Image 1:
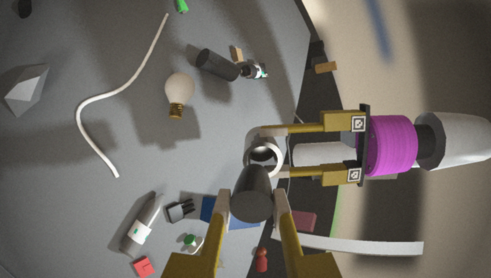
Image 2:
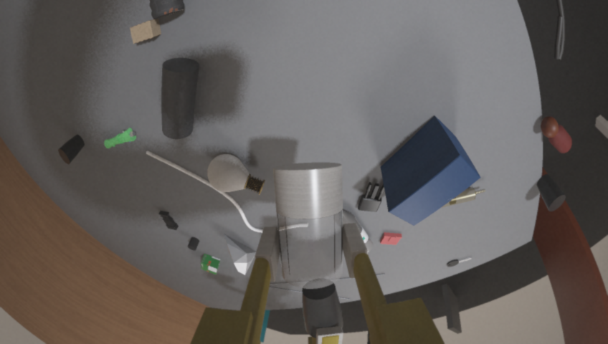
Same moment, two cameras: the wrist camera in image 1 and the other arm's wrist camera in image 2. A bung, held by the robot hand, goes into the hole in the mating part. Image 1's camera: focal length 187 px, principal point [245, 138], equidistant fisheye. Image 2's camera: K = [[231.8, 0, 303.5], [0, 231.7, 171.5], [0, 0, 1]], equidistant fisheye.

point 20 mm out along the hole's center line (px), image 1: [264, 170]
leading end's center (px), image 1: [254, 175]
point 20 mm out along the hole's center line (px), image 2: [313, 295]
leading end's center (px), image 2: [318, 288]
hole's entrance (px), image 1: [262, 161]
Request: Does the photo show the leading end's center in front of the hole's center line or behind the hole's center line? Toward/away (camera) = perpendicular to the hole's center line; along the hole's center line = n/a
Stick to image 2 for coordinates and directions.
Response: behind
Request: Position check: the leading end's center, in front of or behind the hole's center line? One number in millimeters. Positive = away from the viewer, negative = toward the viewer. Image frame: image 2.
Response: 8.5
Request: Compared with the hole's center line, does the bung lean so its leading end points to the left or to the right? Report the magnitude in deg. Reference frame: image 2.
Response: 5° left
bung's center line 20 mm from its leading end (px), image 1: [253, 189]
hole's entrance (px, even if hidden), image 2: [312, 271]
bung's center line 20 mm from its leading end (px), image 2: [321, 307]
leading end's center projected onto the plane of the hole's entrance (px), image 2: [318, 264]
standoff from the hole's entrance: 20.3 mm
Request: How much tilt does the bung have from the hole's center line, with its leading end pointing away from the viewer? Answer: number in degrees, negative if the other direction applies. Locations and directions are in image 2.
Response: -4
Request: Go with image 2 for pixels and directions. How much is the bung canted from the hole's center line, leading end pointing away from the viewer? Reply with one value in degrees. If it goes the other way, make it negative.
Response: -4
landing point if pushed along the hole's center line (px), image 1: [254, 165]
